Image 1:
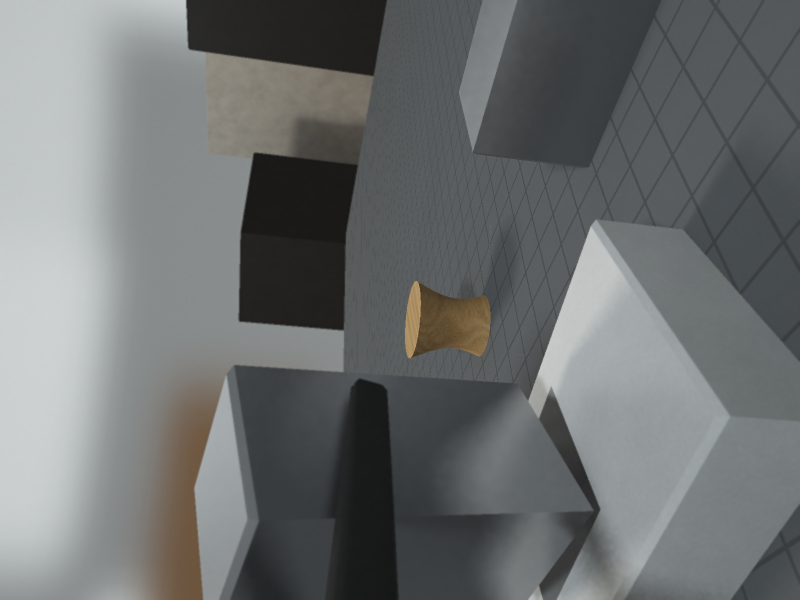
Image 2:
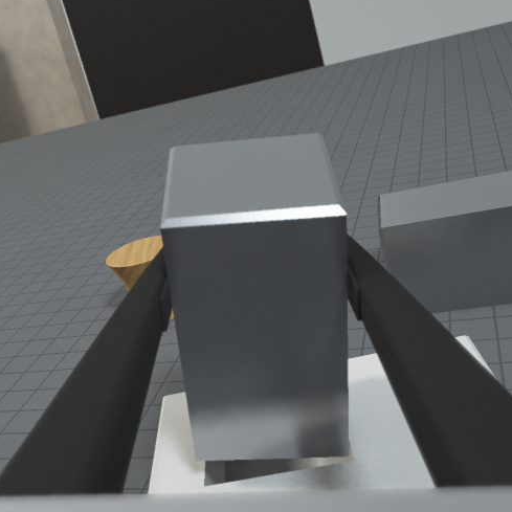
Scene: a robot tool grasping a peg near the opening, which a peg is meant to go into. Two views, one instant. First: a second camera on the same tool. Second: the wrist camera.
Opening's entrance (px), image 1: (549, 497)
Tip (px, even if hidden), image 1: (521, 496)
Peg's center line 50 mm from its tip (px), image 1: (286, 499)
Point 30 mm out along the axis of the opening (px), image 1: (406, 490)
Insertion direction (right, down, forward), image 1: [0.98, 0.09, 0.15]
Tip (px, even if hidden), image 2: (267, 406)
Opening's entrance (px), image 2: (273, 428)
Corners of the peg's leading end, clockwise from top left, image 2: (203, 365), (324, 359), (342, 456), (202, 460)
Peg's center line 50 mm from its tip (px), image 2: (252, 225)
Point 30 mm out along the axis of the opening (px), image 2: (240, 316)
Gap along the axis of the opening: 5.9 mm
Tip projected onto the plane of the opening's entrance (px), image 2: (273, 428)
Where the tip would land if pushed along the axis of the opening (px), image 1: (549, 497)
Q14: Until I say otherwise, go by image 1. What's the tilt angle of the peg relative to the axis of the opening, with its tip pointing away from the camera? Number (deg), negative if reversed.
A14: +15.7
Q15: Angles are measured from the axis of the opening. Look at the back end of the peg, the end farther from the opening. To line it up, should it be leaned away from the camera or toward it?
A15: Away
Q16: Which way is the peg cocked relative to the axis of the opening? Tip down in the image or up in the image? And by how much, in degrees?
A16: Up, 3.1°
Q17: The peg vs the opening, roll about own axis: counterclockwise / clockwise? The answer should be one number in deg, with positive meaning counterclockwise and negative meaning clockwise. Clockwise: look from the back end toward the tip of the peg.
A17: -1.2
